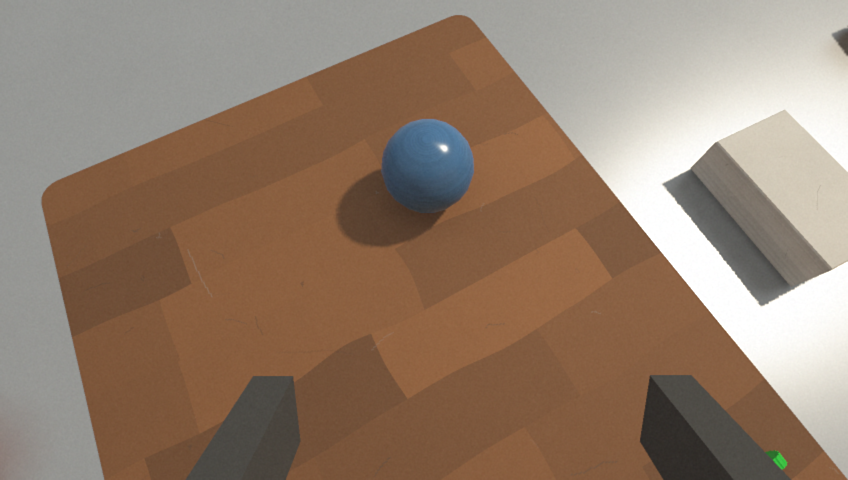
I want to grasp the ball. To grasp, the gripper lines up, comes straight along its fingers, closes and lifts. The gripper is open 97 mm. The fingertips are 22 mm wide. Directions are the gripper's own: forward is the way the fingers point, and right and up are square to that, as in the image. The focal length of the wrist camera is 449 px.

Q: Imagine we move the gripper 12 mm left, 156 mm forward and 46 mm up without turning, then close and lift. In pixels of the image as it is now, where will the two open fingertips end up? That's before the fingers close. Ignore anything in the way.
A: (346, 168) and (512, 166)

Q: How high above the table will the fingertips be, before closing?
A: 30 mm

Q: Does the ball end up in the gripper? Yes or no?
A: Yes

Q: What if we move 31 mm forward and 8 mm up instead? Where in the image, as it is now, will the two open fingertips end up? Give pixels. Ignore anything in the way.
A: (321, 328) and (604, 326)

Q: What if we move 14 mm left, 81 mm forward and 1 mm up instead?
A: (318, 289) and (531, 288)

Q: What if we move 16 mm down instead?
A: (303, 453) and (635, 453)

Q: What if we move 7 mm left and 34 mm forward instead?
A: (305, 345) and (579, 344)

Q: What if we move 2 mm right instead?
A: (305, 406) and (650, 406)
